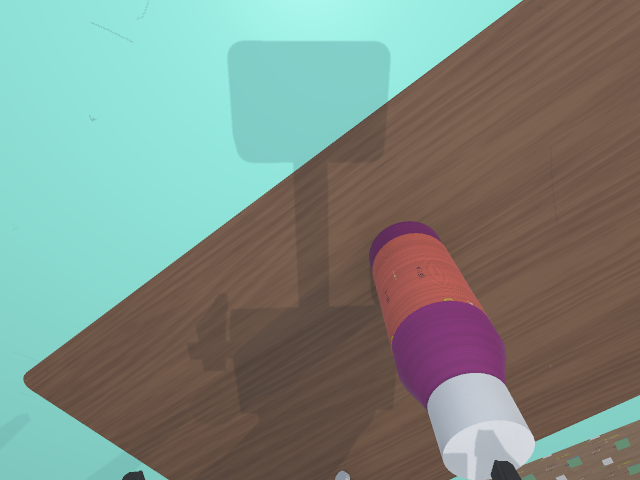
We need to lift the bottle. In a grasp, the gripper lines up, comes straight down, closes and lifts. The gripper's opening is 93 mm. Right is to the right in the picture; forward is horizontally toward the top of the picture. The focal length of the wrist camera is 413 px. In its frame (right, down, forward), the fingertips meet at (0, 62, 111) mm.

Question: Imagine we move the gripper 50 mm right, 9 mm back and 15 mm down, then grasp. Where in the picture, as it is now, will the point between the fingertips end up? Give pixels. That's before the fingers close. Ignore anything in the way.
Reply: (477, 441)

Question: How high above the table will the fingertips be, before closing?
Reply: 120 mm

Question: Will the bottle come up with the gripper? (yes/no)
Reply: yes

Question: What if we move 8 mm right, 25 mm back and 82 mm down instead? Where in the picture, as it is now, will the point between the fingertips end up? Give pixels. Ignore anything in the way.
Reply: (333, 339)

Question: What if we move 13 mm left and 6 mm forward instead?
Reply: (268, 460)

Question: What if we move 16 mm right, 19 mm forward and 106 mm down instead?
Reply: (347, 232)
